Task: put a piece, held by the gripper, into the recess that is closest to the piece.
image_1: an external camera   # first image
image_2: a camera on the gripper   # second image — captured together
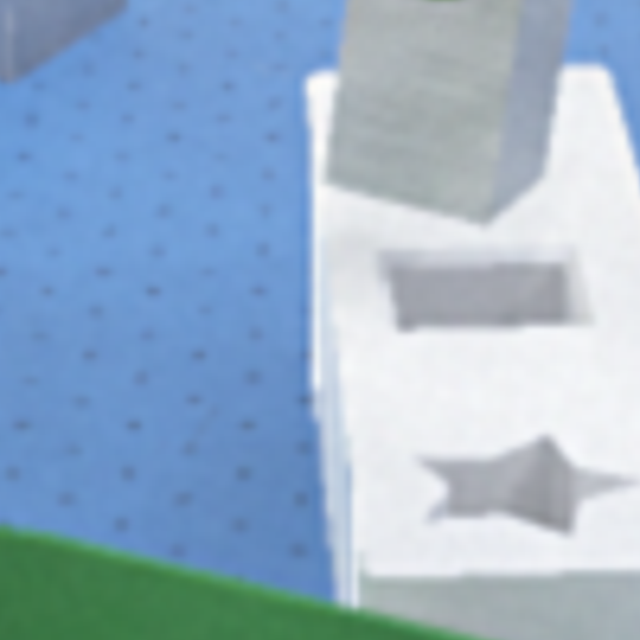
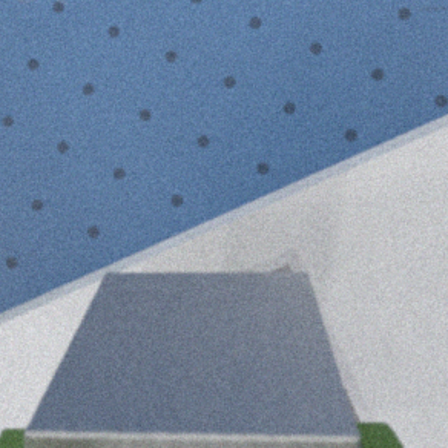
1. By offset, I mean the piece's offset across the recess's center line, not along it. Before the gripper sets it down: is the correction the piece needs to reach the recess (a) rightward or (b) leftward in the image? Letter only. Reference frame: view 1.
a

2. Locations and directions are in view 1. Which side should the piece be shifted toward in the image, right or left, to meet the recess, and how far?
Right, 7 mm

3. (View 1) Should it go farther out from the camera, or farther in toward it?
Farther out from the camera, 1 mm.

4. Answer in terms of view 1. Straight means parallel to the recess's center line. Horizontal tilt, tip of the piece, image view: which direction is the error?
Left

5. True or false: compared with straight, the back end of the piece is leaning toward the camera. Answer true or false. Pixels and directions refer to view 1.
false

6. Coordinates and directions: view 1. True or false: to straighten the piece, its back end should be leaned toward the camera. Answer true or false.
true

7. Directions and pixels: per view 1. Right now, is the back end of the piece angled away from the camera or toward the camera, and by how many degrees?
Away from the camera, 2 degrees

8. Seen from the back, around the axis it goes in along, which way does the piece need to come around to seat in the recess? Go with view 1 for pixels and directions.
Counterclockwise

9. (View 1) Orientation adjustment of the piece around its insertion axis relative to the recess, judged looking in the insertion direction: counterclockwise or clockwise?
counterclockwise

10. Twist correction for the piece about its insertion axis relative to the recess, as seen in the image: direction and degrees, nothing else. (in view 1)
counterclockwise 24°
